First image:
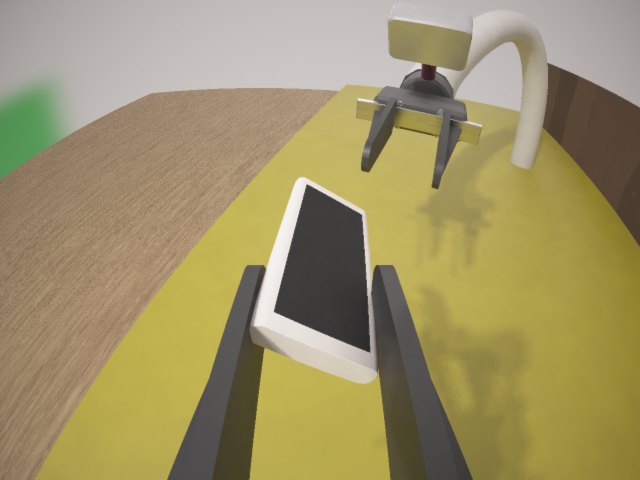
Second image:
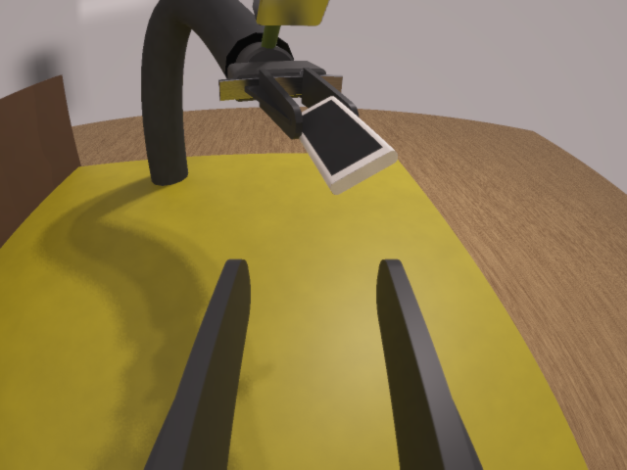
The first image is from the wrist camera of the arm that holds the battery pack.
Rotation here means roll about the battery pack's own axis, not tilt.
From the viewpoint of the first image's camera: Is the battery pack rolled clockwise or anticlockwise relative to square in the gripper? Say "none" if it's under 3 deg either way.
clockwise
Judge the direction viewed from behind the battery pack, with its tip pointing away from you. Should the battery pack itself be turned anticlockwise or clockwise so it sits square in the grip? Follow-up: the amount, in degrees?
anticlockwise, 30 deg
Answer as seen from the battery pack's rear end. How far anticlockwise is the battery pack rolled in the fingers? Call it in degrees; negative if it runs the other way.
-30
